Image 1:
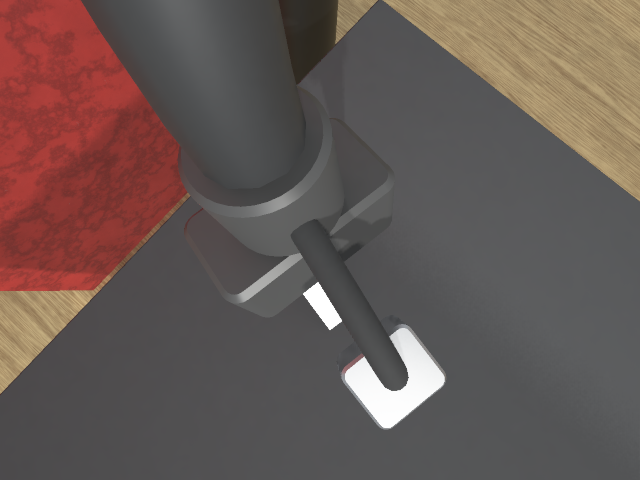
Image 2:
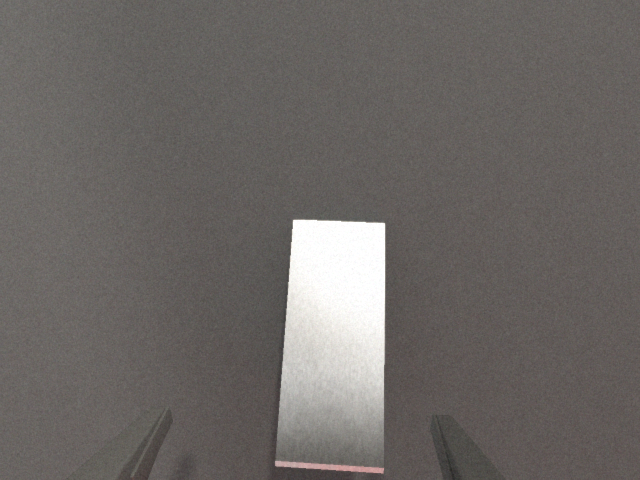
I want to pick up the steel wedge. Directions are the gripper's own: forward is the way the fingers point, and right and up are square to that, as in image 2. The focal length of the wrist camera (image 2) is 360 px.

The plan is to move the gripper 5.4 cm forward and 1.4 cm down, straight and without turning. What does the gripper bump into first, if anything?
The table
